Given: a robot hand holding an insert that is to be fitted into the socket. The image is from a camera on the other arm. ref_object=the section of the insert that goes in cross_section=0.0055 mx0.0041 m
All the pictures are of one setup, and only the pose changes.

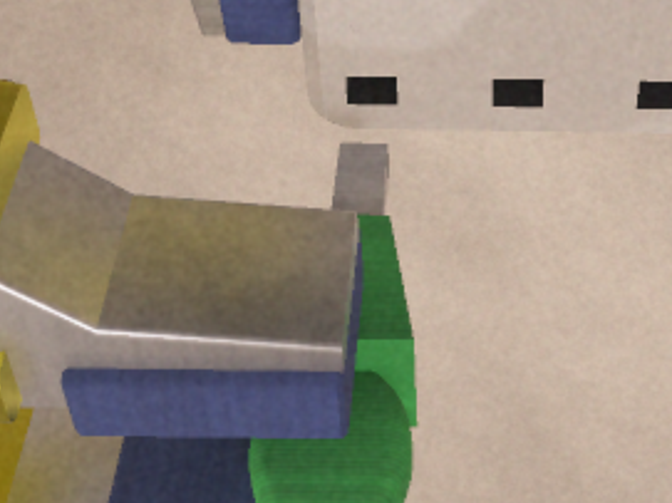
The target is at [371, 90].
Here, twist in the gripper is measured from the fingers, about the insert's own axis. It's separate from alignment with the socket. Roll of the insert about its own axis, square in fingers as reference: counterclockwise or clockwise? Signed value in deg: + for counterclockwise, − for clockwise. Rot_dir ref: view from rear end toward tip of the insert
0

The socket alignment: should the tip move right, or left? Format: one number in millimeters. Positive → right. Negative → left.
0.0

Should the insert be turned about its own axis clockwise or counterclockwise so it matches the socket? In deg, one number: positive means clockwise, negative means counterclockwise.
0

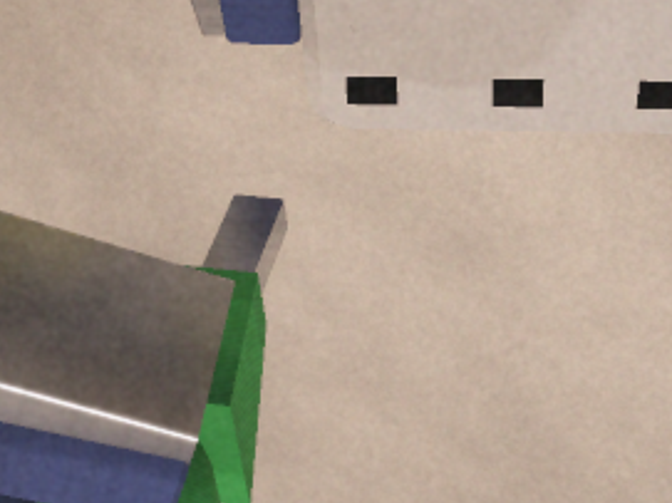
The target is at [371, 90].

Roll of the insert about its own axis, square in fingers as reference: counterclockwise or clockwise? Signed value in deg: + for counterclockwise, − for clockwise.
+20

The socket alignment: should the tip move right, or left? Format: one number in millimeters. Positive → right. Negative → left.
+10.3

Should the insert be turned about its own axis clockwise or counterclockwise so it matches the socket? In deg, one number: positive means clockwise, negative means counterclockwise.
+3

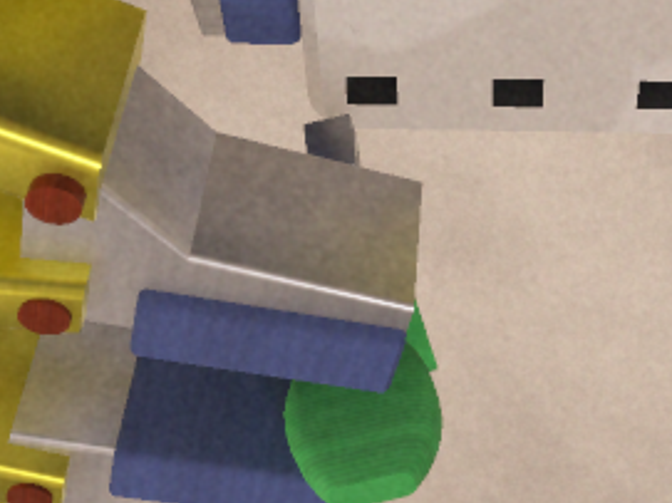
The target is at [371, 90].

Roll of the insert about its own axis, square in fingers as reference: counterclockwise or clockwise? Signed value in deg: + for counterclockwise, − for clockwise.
+23

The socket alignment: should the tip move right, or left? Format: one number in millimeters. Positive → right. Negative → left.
+4.3

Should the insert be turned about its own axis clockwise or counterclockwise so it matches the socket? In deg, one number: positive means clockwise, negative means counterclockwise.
+9

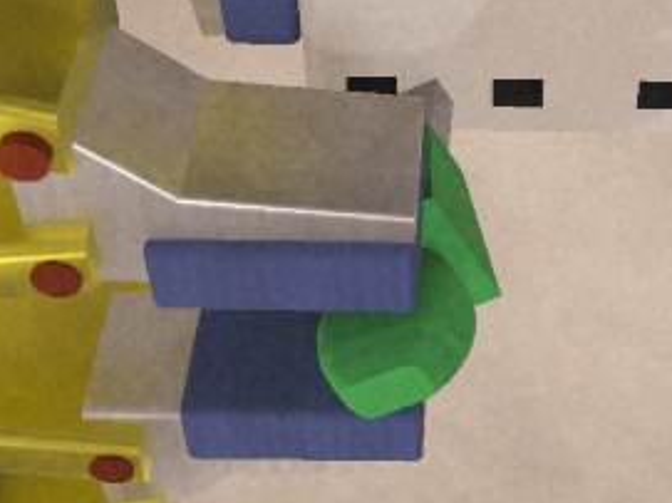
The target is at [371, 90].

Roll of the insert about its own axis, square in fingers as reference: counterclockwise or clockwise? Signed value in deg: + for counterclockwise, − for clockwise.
+29

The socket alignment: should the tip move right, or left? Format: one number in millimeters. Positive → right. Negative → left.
-6.4

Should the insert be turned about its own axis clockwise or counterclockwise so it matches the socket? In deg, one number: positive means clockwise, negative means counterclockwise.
+29

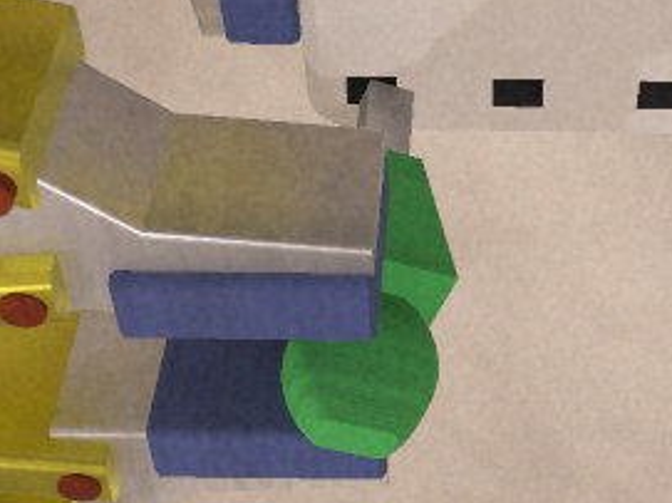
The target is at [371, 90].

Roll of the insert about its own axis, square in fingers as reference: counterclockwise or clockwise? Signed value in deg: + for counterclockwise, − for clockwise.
-21

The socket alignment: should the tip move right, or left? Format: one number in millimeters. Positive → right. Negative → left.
-1.9

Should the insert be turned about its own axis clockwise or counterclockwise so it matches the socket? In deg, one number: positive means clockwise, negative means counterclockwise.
-21
